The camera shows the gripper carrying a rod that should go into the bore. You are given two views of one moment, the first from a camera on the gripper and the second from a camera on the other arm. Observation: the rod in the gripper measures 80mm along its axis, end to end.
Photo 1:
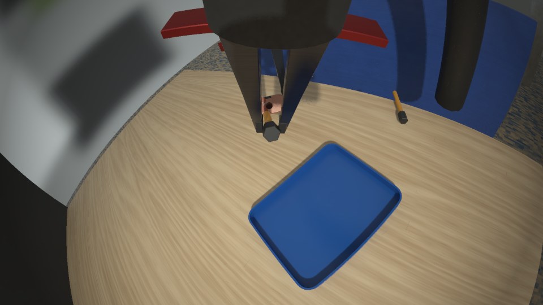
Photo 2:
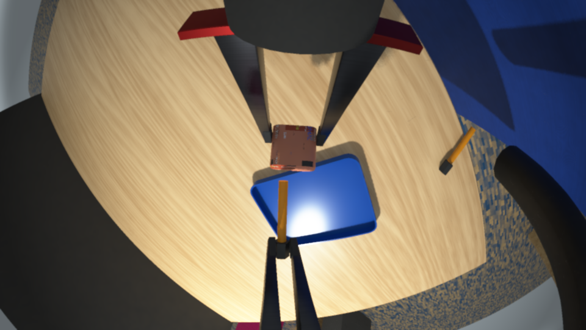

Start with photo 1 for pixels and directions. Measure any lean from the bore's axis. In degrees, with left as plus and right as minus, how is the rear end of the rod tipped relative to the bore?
-4.7°
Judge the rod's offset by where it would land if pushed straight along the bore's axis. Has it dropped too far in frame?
Yes
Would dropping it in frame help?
No
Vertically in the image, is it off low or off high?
Low
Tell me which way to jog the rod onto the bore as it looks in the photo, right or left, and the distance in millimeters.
Right, 3.3 millimeters
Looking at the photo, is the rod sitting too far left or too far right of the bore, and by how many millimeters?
Too far left, 3.3 mm
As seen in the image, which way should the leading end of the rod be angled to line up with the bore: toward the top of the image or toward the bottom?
bottom
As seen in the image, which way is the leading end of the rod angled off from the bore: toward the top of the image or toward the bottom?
top
